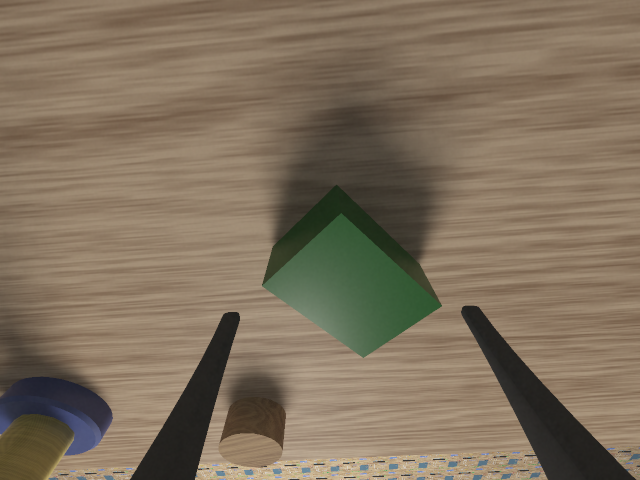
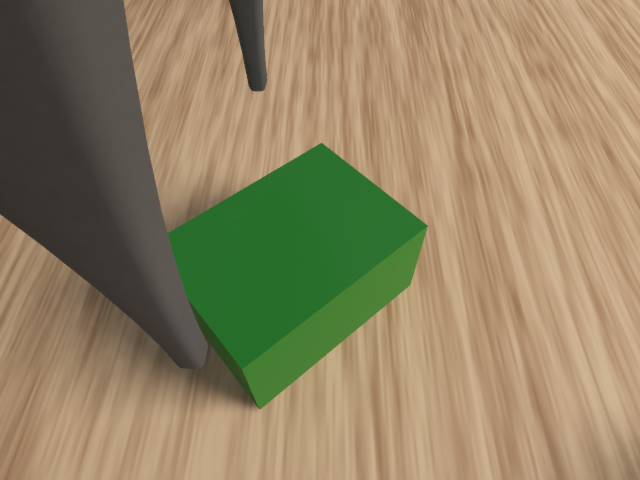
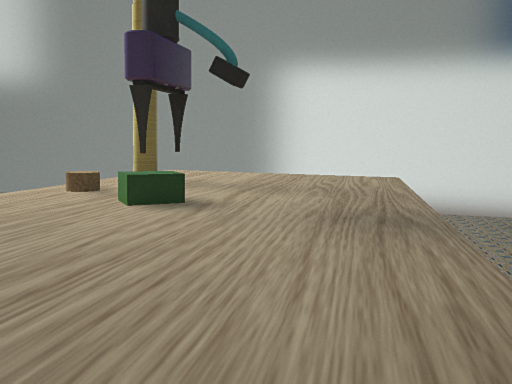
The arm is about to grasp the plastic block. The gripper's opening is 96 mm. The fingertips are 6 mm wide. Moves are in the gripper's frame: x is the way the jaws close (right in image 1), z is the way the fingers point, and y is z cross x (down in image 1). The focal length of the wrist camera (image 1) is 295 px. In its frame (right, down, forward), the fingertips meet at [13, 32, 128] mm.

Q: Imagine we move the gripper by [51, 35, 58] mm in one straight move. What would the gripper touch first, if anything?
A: The plastic block

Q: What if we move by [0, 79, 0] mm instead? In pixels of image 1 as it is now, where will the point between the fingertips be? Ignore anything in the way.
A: [347, 418]

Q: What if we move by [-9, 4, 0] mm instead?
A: [330, 320]

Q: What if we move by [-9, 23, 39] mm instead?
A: [327, 296]

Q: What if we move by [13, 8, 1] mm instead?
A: [377, 324]
